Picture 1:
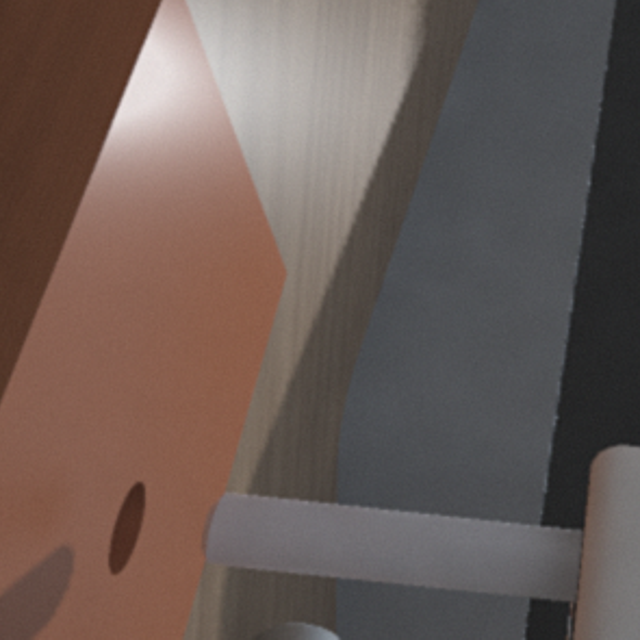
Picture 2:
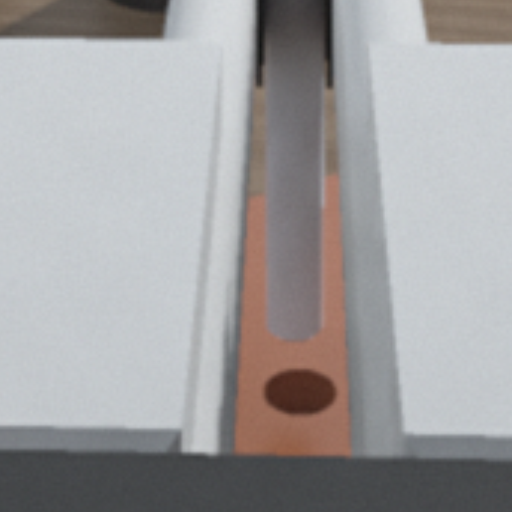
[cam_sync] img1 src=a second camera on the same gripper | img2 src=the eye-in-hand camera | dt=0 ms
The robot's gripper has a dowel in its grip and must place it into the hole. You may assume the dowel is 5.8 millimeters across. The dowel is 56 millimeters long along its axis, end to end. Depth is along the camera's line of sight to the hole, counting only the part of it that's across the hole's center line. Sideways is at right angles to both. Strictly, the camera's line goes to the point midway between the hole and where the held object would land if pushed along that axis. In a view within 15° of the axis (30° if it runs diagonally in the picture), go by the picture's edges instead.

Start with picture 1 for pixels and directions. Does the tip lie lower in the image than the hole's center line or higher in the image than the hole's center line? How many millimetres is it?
Higher, 0.7 mm
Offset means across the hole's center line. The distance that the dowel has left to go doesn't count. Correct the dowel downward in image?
Yes
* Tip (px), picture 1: (210, 527)
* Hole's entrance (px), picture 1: (127, 527)
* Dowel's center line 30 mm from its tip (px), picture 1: (553, 563)
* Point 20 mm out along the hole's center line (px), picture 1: (361, 552)
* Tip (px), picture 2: (294, 330)
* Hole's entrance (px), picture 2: (299, 391)
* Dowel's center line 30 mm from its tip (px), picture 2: (295, 57)
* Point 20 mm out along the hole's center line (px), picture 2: (300, 216)
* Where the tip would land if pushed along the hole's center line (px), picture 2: (293, 388)
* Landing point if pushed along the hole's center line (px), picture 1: (129, 518)
